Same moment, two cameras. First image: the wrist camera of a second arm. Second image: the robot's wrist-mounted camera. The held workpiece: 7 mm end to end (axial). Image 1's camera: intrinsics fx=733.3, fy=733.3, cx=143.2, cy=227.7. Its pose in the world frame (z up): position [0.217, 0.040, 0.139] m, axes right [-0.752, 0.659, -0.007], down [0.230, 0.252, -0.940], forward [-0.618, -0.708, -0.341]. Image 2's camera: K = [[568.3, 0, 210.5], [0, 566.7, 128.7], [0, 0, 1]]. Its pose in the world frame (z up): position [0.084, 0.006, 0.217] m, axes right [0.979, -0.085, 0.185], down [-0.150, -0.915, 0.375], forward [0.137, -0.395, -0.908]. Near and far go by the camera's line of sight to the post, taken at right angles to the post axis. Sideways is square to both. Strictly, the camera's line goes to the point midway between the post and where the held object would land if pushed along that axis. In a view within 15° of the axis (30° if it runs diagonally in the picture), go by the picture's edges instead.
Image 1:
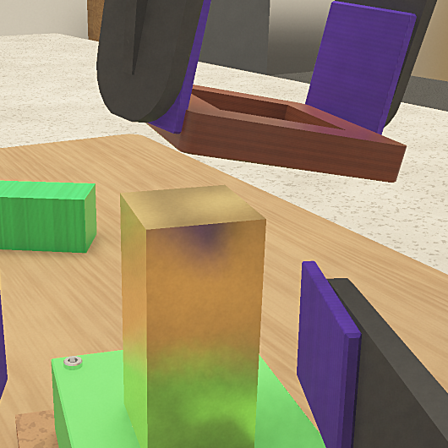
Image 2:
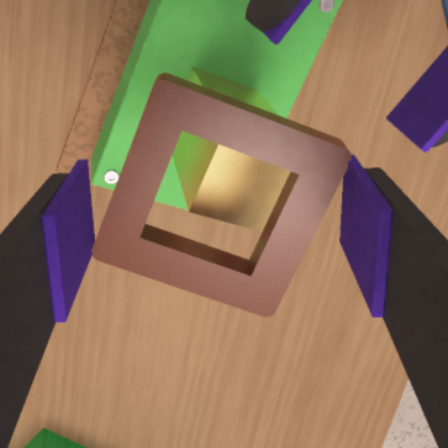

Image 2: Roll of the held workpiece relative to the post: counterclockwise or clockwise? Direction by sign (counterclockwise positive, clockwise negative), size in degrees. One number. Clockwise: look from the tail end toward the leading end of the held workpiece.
+1

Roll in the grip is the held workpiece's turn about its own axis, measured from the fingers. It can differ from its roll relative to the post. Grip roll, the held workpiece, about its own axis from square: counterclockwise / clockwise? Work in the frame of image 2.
clockwise

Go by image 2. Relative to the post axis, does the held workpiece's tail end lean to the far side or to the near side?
near side

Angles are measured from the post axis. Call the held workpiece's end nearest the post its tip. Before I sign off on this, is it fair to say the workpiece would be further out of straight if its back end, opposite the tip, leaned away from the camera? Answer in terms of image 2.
No

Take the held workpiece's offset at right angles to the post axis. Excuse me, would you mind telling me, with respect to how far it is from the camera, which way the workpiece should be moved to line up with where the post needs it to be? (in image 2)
Farther from the camera

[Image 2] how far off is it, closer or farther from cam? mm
closer, 10 mm

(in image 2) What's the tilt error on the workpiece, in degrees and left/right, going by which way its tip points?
8° right

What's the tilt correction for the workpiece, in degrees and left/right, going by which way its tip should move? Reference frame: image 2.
8° left

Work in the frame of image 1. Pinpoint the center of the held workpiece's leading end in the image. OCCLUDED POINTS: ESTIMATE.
[249, 141]

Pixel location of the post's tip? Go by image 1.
[189, 205]

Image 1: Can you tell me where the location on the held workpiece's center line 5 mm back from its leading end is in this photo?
[254, 117]

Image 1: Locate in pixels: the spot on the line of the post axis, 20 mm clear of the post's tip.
[190, 112]

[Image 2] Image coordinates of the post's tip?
[250, 184]

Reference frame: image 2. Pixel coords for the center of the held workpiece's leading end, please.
[217, 193]

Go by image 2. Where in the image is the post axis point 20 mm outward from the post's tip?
[272, 224]

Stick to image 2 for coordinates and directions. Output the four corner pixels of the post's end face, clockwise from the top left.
[226, 127], [312, 155], [272, 234], [188, 212]

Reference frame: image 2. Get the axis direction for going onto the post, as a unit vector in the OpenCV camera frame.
[-0.18, -0.38, 0.91]

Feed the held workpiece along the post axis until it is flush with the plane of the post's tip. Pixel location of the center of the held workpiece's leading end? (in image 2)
[207, 168]

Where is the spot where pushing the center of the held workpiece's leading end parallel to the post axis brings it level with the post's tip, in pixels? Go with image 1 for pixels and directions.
[246, 201]

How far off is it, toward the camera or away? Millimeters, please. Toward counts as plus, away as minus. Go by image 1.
-3 mm

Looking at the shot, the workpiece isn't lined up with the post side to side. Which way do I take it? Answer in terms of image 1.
Left

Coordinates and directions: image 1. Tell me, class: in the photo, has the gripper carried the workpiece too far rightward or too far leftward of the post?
It has carried it too far rightward.
